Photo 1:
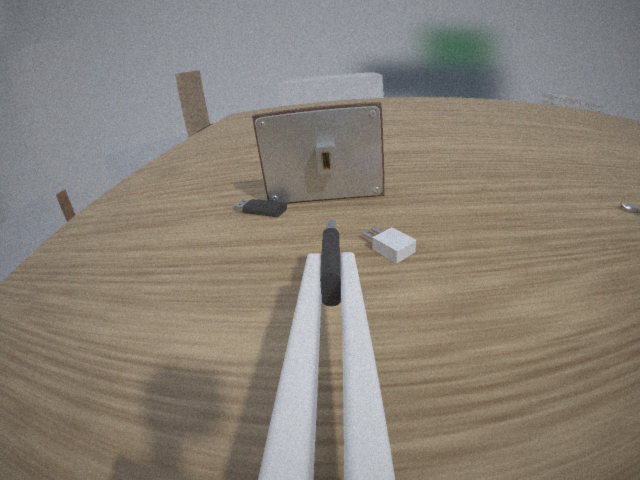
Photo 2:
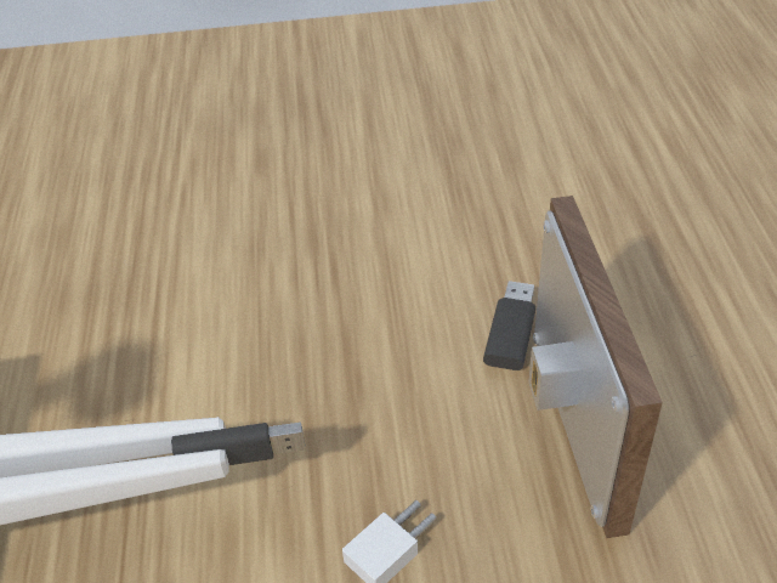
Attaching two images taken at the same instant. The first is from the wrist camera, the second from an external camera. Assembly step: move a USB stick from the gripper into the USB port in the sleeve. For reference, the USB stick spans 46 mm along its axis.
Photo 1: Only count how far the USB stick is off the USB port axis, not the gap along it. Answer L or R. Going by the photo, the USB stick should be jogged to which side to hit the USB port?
L

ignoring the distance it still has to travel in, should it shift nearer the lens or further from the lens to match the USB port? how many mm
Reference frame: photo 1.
nearer the lens, 9.2 mm
